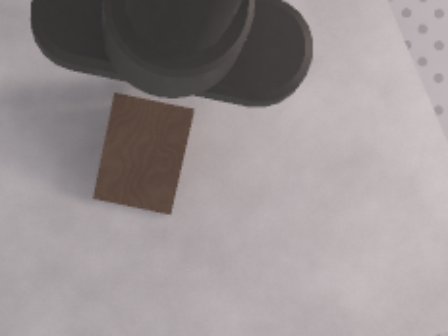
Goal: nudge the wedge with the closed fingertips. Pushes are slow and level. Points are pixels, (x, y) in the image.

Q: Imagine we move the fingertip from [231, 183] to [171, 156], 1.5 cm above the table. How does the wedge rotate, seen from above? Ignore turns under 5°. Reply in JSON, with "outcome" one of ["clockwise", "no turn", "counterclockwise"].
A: {"outcome": "no turn"}
